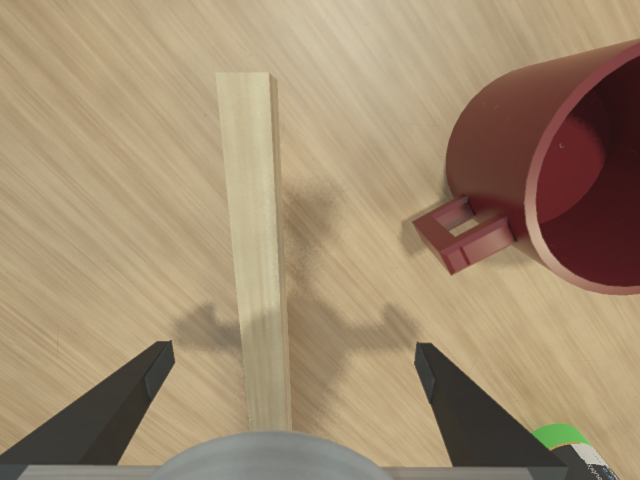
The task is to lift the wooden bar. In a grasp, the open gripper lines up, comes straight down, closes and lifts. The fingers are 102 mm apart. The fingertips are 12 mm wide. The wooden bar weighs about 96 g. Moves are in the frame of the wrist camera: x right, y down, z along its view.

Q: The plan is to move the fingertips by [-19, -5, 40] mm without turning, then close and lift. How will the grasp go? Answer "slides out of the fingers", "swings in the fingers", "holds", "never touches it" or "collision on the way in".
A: holds
